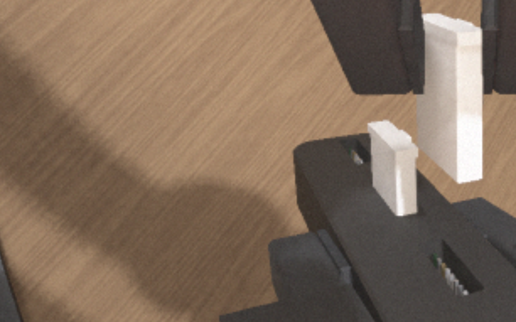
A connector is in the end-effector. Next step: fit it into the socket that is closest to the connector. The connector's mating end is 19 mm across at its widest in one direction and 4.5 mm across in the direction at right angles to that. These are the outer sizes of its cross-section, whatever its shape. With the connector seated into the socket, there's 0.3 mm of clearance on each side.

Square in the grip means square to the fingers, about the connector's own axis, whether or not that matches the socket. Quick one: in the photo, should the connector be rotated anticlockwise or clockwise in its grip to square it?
It should be rotated clockwise in its grip.

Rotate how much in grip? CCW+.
-25°
